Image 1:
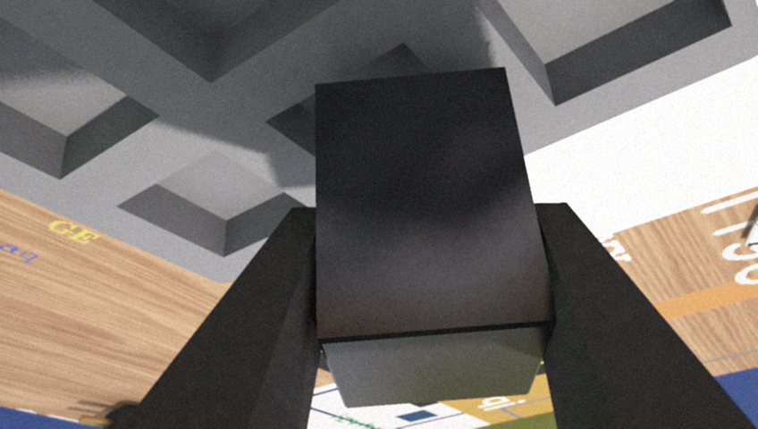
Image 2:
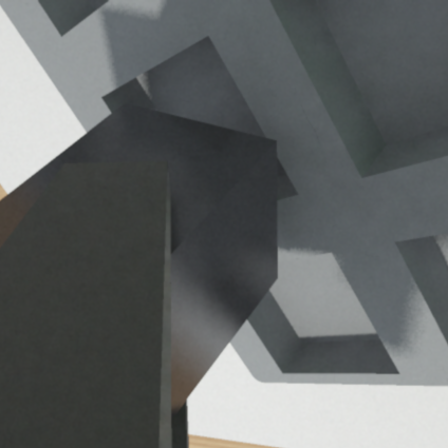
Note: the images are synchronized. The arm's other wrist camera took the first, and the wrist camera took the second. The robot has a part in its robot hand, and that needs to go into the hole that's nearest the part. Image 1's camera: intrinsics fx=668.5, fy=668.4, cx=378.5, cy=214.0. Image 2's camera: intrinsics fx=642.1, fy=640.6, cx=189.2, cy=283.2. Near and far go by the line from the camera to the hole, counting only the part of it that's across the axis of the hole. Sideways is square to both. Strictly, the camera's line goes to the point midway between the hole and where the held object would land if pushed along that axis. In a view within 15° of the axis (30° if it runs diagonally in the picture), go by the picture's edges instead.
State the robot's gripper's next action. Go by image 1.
Roll the part 32° anticlockwise, as seen from its tail end. Move the part 0.0064 m to the left and 0.0064 m further from the camera. Then slide it straight in.
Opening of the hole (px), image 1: [381, 128]
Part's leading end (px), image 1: [411, 132]
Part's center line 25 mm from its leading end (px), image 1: [422, 235]
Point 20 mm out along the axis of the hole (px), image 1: [387, 203]
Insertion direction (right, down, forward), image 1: [-0.06, -0.85, 0.53]
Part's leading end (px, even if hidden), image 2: [205, 191]
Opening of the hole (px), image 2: [194, 143]
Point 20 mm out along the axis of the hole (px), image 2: [142, 193]
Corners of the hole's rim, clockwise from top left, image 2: [101, 97], [208, 35], [298, 194], [184, 224]
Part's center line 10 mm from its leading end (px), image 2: [179, 217]
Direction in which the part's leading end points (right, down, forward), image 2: [0.54, -0.63, 0.56]
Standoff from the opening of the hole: 0.0071 m
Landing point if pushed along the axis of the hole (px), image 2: [222, 174]
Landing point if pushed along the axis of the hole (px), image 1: [409, 106]
